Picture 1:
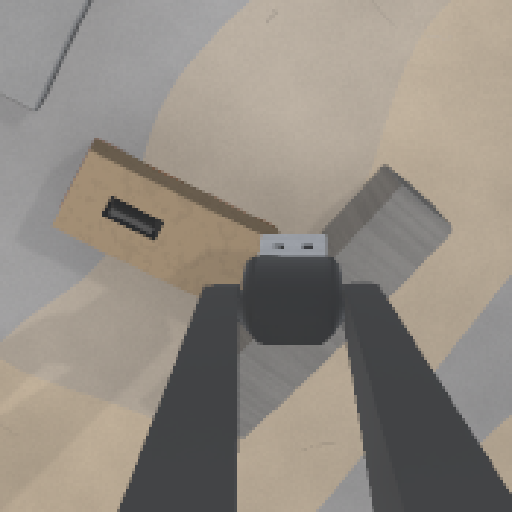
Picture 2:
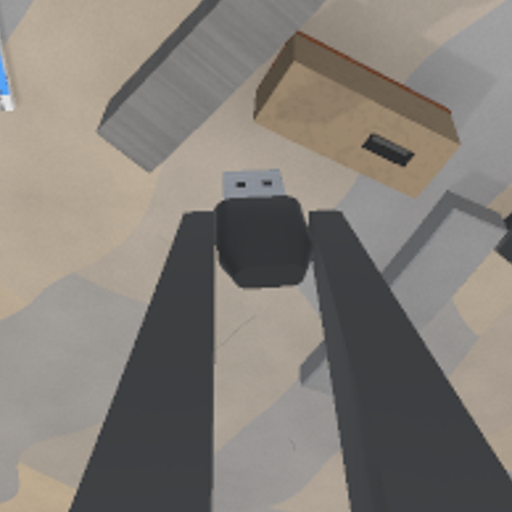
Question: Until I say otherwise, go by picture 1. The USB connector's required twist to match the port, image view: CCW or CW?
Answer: CW
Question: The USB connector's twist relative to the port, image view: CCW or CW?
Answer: CCW
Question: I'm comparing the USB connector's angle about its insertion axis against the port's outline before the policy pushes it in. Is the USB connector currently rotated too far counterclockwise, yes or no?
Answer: Yes.
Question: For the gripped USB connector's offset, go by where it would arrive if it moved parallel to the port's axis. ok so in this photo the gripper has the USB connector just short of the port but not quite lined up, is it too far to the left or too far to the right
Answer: too far to the right
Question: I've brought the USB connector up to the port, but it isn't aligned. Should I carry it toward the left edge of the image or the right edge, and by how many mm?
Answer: The left edge, 30 mm
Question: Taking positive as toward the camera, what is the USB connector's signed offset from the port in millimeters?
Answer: -6 mm
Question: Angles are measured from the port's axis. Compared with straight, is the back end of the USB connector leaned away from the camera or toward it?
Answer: Away from the camera
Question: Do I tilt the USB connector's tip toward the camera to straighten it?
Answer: No.
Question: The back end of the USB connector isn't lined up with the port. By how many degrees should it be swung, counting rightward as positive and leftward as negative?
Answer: +10°
